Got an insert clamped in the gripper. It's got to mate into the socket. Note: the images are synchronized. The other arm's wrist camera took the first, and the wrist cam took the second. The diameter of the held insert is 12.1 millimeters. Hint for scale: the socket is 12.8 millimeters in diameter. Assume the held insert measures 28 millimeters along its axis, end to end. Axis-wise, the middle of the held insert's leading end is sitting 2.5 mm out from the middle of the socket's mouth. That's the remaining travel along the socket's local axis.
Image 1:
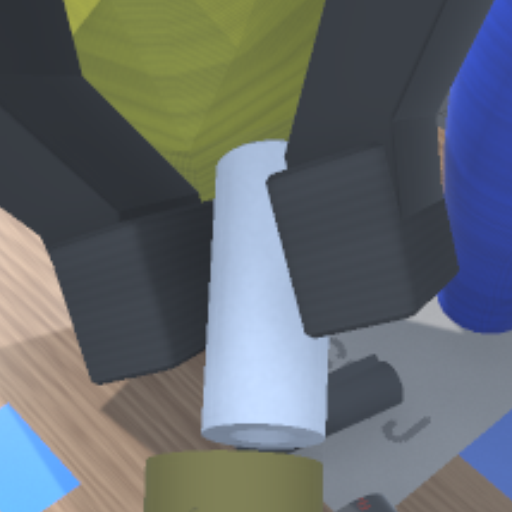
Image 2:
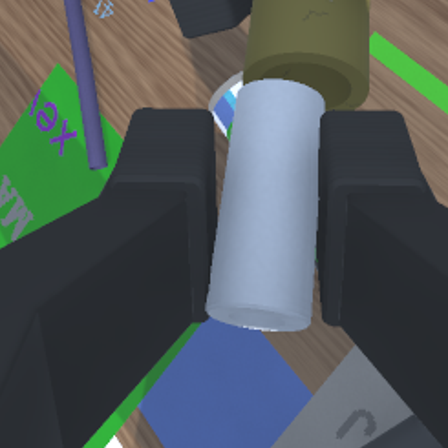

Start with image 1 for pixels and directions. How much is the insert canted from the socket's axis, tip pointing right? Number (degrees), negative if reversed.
-1

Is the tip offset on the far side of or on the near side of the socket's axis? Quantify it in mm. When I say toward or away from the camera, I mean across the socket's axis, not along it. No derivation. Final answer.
1.5 mm to the near side

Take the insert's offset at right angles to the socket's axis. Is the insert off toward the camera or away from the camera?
toward the camera

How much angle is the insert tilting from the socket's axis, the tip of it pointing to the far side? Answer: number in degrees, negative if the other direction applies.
-2

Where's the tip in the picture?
(263, 436)

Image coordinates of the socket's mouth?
(233, 464)

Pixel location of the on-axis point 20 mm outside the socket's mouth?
(238, 270)

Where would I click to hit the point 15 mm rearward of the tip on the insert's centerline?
(269, 290)

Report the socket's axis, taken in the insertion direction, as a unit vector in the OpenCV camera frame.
[-0.03, 0.99, -0.14]

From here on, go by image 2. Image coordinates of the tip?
(280, 101)

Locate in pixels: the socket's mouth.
(304, 87)

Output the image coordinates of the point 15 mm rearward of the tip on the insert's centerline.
(269, 207)

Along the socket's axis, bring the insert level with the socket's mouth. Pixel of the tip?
(281, 85)

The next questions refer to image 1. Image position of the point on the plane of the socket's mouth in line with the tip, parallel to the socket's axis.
(262, 462)
